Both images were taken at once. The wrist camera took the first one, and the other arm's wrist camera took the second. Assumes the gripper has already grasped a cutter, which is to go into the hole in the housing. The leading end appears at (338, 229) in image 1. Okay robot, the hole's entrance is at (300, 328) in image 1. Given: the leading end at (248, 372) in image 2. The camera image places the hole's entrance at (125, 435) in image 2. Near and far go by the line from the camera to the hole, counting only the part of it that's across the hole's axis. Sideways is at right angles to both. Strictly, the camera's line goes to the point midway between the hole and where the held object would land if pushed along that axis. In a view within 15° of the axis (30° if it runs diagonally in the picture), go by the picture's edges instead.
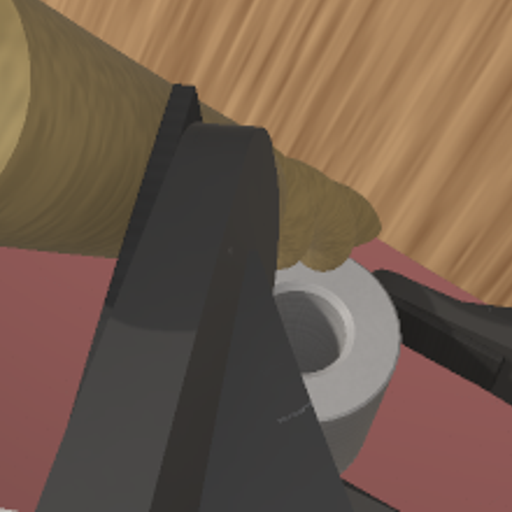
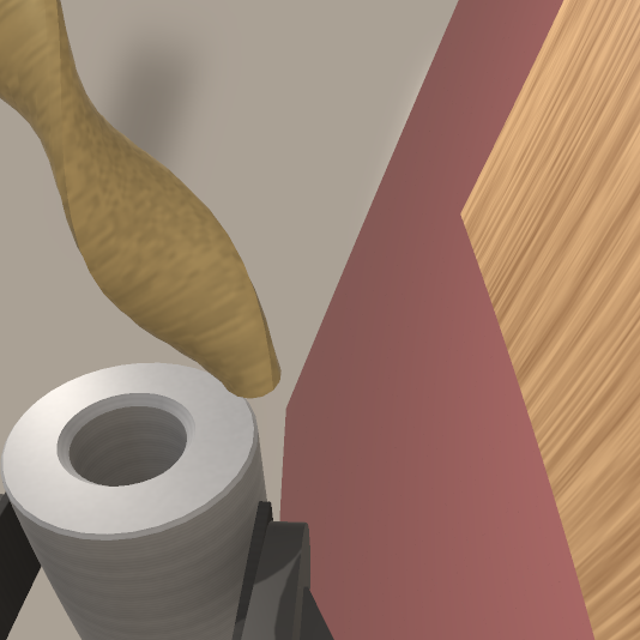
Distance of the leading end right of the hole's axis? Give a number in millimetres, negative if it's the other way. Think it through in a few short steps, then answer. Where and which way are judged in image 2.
Leading end at (248, 372), hole at (125, 435)
Gap along the axis ≈ 6.5 mm
Pushed straight in, it lands at (254, 423)
Its miss has a component of 130.0 px right
Scale that way ≈ 9.59 px/mm
Offset = 130.0 / 9.59 = 13.6 mm
So: 13.6

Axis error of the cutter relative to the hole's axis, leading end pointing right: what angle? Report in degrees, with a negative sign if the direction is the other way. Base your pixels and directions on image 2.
28
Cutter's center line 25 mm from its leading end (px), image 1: (309, 221)
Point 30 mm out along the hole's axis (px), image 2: (66, 149)
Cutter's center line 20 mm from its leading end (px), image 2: (124, 206)
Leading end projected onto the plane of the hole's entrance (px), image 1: (333, 249)

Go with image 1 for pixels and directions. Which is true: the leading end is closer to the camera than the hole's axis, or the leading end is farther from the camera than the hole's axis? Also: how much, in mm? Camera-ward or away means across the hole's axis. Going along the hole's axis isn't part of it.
13.5 mm farther

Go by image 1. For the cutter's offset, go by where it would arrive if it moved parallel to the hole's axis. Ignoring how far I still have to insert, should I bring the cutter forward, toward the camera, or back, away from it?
I should bring it forward.
